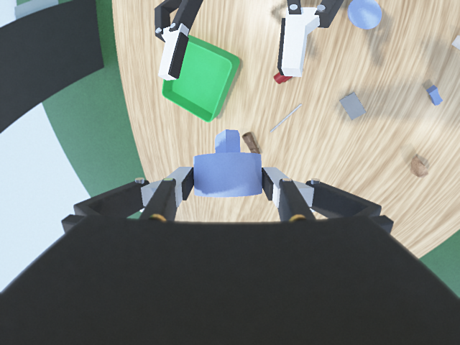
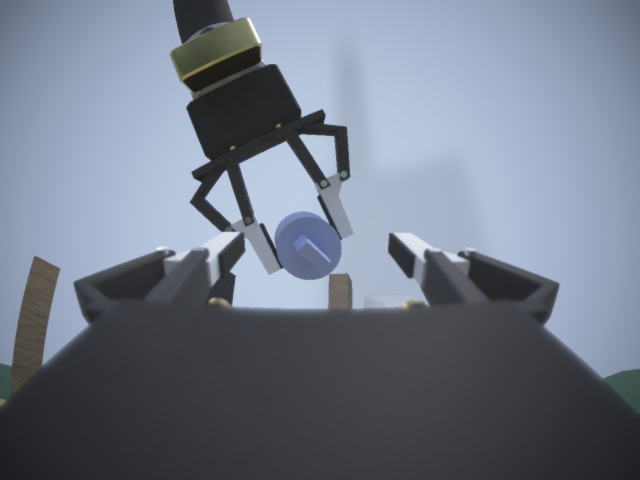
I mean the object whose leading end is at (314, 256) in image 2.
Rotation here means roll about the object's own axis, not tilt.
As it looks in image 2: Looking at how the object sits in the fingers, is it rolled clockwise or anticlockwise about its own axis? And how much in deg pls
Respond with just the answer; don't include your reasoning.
20° anticlockwise
